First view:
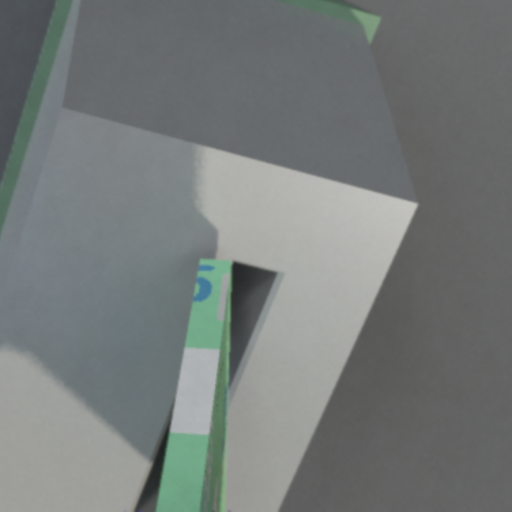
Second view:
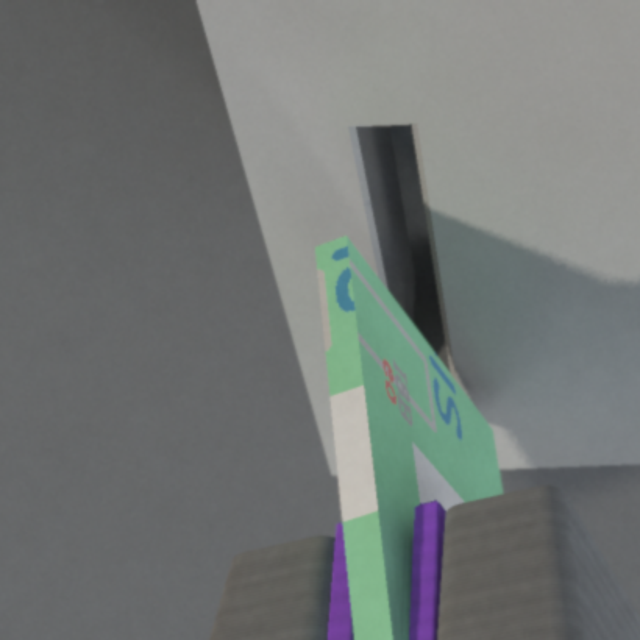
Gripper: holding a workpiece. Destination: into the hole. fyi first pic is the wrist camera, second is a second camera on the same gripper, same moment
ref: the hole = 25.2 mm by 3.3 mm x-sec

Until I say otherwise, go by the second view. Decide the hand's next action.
Tilt the workpiece's rear end 8° to the left and 4° toward the viewer, pivoting on its leading end. Twist it 17° clockwise, as seen from its rear end. Move the workpiece 3 mm toward the viewer. Then guide it straight in.
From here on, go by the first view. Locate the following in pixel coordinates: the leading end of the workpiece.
(213, 411)
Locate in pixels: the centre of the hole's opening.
(200, 405)
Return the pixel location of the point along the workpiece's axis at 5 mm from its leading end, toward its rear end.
(207, 456)
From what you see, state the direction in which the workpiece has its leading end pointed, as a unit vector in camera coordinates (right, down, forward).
[0.08, -0.28, 0.96]
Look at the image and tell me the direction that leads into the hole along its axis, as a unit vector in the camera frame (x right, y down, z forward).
[-0.02, -0.40, 0.92]
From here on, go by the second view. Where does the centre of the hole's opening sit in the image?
(410, 281)
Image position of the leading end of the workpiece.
(412, 345)
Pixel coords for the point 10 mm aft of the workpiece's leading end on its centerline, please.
(429, 471)
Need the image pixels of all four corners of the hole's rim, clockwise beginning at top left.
(355, 131), (411, 128), (454, 401), (409, 403)
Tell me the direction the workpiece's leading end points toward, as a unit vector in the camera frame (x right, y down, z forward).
[-0.15, -0.88, 0.45]
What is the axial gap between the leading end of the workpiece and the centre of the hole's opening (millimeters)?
3
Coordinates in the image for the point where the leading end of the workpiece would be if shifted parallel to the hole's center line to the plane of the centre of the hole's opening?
(414, 308)
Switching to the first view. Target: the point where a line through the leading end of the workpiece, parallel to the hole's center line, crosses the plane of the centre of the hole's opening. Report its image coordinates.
(211, 378)
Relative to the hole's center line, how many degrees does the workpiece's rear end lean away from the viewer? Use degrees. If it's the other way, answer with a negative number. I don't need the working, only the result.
-7
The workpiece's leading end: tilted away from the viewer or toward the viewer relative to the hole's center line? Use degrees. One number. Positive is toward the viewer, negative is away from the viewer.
-7
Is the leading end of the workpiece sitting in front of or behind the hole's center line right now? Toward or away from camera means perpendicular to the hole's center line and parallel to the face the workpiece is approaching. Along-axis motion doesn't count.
In front
